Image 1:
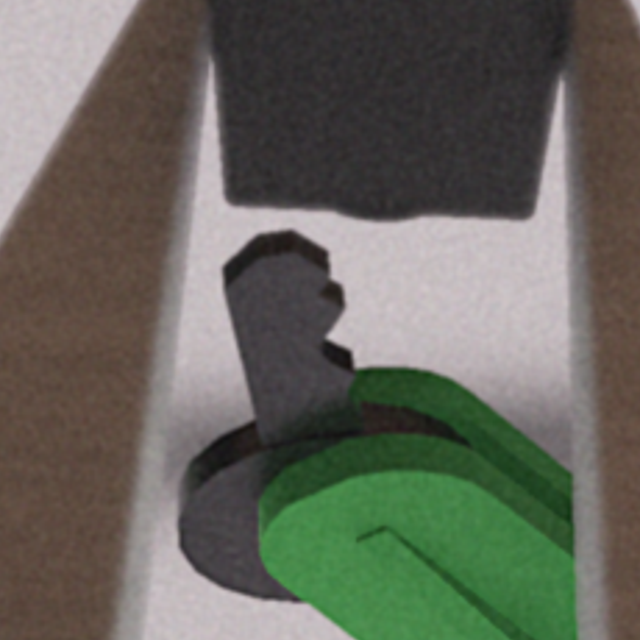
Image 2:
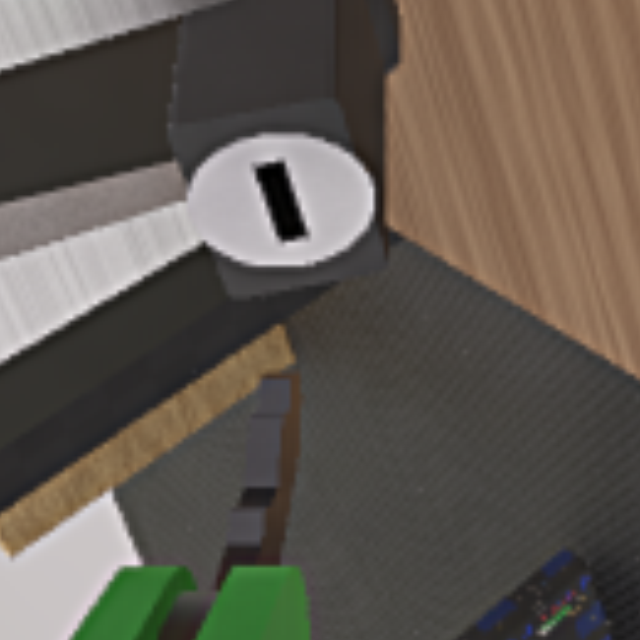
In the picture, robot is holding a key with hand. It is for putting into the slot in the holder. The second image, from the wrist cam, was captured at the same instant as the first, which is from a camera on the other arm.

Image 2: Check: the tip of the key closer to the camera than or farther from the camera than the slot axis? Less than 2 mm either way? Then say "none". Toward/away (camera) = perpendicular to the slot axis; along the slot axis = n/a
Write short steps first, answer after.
Image 2: leading end at [285, 384], slot at [281, 201]
Image 1: leading end at [275, 243], slot at [382, 131]
Let g be the gap along the axis, d the offset away from image 2's camera, and s the offset to the right in image 2
s ≈ 0.9 mm
In image 2 it looks 13.6 mm out along the axis: 0.71 g + 0.7 d = 13.6
In image 1 it looks -7.3 mm across the axis (right is positive): -0.96 d - 0.27 s = -7.3
Solving: g = 11.9 mm, d = 7.4 mm
Answer: farther
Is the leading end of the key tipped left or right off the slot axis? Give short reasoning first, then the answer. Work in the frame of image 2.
Leading end at [285, 384]
10 mm back along its center line: [264, 489]
If it were straight, that would be at [280, 498]
The difference has a component of 16.1 px left
At about 14.1 px/mm, that's 16.1 / 14.1 = 1.1 mm
Its back end leans asin(1.1 / 10) = 6° that way, so its leading end points right
Answer: right
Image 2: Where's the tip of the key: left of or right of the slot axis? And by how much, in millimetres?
right, 0.9 mm
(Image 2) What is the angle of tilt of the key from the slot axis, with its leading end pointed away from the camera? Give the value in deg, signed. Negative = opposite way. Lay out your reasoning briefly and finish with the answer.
Leading end at [285, 384]
10 mm back along its center line: [264, 489]
If it were straight, that would be at [280, 498]
The difference has a component of 8.1 px closer to the camera
At about 8.88 px/mm, that's 8.1 / 8.88 = 0.9 mm
Its back end leans asin(0.9 / 10) = 5° that way, so its leading end points farther from the camera
Answer: +5
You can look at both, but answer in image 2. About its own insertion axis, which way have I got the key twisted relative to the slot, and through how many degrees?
Clockwise, through 9 degrees.
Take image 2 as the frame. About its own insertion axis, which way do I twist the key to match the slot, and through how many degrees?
Counterclockwise, through 9 degrees.
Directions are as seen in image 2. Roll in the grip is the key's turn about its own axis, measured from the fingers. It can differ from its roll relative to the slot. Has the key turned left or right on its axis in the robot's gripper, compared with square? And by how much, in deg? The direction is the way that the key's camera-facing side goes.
0°
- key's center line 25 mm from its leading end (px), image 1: [316, 437]
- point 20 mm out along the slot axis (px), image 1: [374, 297]
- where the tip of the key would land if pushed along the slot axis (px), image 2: [290, 265]
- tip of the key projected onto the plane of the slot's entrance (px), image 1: [271, 138]
